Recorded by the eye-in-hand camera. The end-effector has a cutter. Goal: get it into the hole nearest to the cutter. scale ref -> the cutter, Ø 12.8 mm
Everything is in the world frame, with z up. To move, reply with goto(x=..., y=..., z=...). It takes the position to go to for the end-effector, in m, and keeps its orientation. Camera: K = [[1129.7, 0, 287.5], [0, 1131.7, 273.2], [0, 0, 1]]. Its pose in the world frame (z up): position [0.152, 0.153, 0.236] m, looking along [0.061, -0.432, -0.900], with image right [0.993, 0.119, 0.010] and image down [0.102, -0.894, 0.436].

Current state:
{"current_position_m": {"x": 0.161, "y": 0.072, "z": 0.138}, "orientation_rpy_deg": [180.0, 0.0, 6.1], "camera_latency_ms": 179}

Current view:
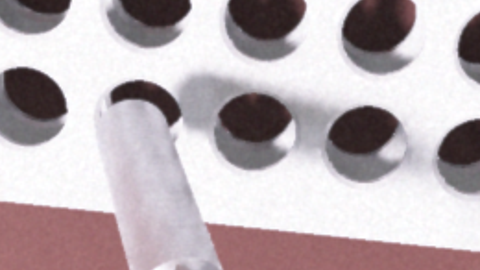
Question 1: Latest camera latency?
179 ms
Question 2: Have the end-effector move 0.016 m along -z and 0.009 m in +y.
goto(x=0.161, y=0.081, z=0.122)
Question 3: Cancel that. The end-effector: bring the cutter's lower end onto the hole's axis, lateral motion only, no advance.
goto(x=0.161, y=0.067, z=0.138)
